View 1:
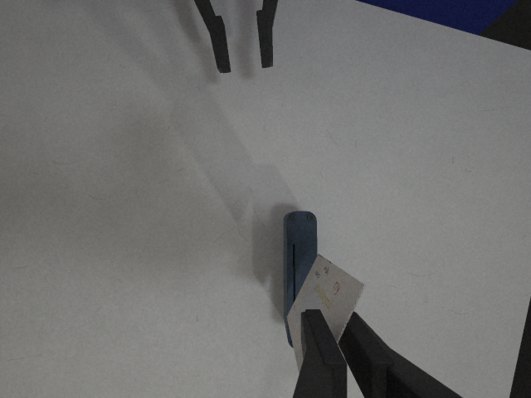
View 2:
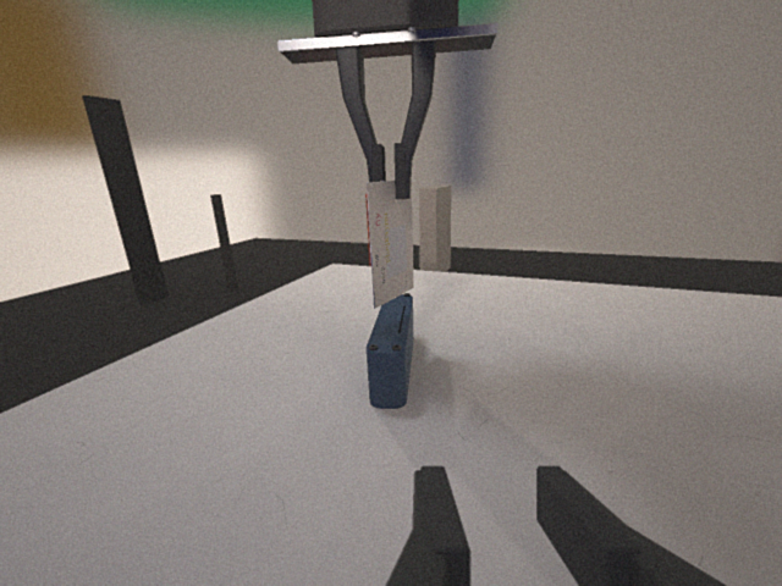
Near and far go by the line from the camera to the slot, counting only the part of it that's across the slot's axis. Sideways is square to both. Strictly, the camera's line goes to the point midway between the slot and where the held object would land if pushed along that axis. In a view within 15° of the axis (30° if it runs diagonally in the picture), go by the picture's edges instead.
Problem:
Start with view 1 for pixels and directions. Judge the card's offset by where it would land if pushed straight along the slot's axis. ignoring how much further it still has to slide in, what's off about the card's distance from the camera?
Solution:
it's too far

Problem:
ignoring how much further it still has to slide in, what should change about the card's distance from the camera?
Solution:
make it closer

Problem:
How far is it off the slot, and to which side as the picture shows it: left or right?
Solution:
3.2 mm to the right

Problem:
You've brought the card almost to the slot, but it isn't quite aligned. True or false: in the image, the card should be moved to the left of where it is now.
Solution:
True

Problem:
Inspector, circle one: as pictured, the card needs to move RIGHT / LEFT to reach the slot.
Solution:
Left

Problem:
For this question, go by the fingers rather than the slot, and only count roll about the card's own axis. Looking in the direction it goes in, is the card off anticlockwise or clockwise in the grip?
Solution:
clockwise

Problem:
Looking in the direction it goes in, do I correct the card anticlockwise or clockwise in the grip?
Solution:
anticlockwise

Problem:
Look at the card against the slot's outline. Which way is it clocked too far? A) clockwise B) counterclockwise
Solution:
A

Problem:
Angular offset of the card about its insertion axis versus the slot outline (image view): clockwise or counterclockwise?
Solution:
clockwise

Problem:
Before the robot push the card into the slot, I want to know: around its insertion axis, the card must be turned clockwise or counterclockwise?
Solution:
Counterclockwise
